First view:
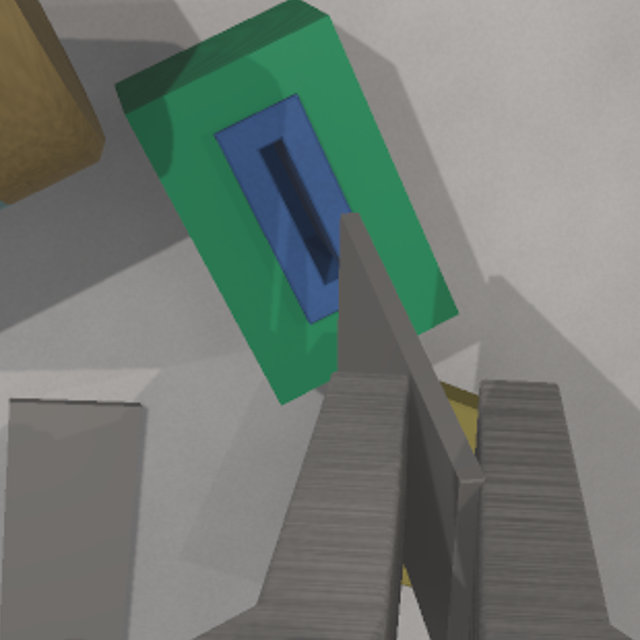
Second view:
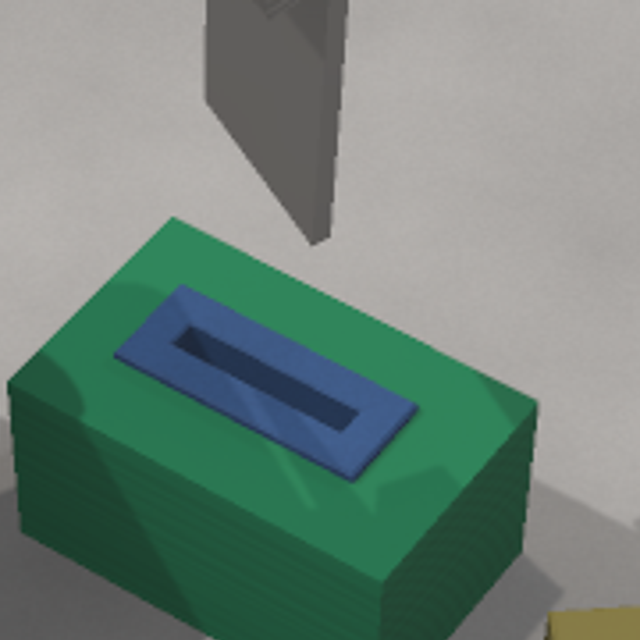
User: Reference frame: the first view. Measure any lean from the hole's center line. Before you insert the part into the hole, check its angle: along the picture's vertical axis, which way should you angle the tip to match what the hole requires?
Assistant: Down
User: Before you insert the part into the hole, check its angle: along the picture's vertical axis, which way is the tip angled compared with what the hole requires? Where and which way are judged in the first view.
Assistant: Up
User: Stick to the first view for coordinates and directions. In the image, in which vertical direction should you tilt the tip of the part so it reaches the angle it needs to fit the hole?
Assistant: Down
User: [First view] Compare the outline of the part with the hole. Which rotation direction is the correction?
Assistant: Counterclockwise
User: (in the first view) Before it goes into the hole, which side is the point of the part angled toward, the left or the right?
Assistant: It's angled toward the right.
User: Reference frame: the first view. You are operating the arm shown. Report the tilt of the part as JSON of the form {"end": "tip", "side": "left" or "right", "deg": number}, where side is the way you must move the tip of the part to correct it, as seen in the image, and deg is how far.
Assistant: {"end": "tip", "side": "left", "deg": 3}
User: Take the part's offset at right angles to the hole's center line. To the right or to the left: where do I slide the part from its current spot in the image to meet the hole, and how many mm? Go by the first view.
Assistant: To the right, 1 mm
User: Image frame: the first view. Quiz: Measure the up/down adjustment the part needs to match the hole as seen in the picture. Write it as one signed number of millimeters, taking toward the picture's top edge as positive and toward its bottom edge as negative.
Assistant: +2 mm
